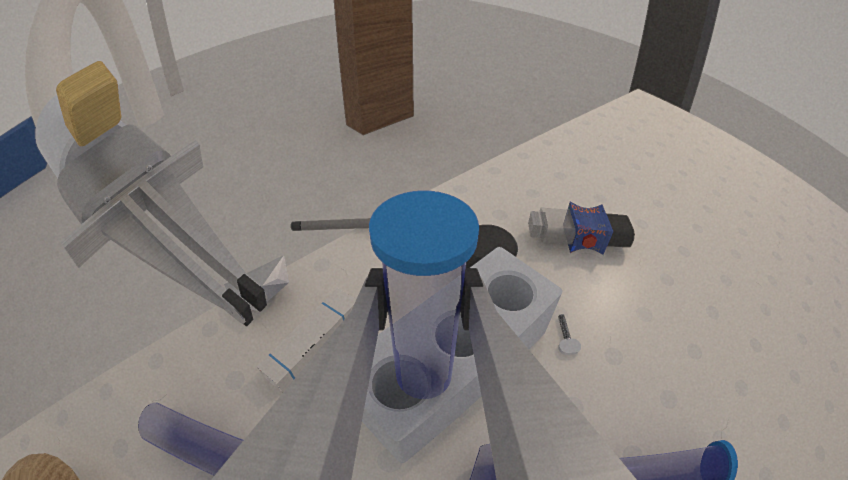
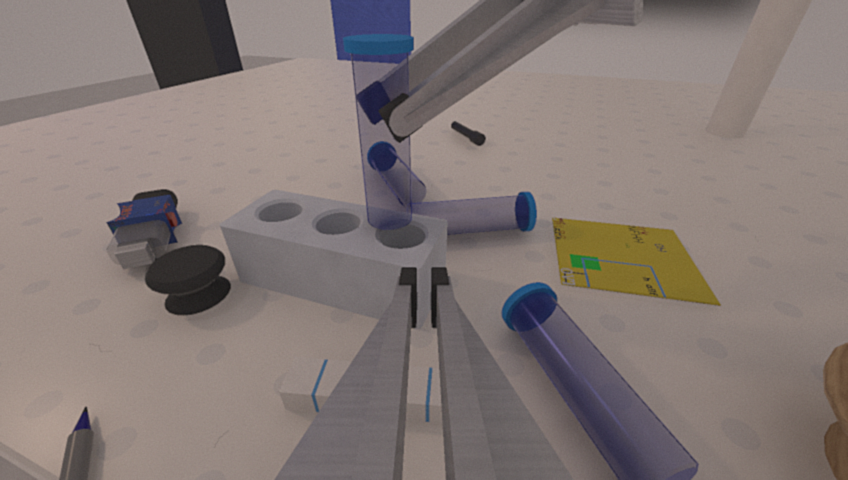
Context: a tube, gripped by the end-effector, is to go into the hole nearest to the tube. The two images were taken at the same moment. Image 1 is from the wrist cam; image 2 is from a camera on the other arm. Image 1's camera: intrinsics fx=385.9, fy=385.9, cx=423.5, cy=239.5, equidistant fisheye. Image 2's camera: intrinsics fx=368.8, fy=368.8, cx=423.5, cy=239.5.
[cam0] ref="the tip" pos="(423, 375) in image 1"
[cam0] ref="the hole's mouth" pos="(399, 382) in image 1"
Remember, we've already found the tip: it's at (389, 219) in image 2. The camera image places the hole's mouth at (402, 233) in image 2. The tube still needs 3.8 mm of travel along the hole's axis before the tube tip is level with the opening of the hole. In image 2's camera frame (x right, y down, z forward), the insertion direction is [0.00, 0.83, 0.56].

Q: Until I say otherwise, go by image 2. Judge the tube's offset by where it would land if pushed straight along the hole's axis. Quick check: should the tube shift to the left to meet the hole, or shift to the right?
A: It should shift to the right.

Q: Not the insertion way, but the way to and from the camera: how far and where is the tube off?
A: 10 mm too far from the camera

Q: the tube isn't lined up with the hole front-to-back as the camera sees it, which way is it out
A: back, away from the camera

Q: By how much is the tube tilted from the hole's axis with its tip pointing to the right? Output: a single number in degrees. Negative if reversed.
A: 0
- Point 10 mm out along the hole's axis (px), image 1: (398, 373)
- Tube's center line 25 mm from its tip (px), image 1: (423, 349)
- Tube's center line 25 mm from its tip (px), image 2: (387, 181)
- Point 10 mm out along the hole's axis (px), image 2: (401, 218)
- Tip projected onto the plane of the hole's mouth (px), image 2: (390, 224)
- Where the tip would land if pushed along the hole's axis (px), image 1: (423, 378)
